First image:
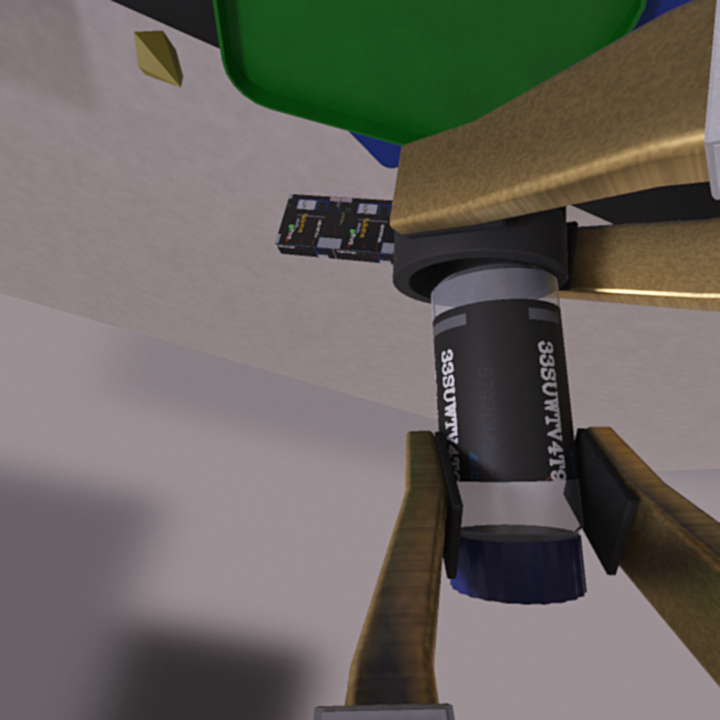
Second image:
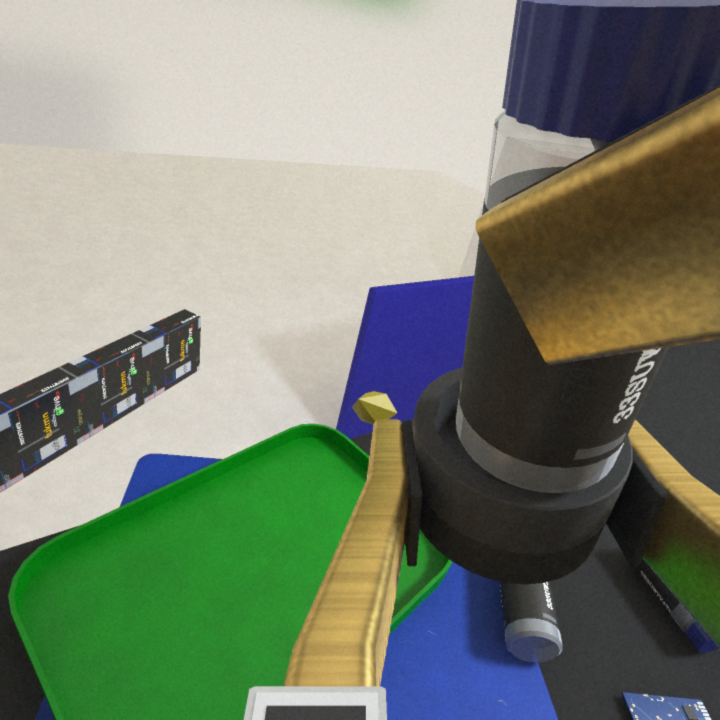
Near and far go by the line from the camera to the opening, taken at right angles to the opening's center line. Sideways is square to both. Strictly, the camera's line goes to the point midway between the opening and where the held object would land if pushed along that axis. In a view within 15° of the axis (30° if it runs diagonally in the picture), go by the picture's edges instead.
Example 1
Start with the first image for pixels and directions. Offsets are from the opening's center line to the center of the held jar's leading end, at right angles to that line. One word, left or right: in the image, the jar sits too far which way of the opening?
right
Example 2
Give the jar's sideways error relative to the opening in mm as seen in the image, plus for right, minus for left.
+4 mm
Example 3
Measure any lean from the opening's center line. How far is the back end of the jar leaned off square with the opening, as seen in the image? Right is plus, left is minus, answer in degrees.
5°
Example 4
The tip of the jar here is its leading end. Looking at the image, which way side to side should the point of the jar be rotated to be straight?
Right
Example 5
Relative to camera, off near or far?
Near
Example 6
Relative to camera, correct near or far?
Far
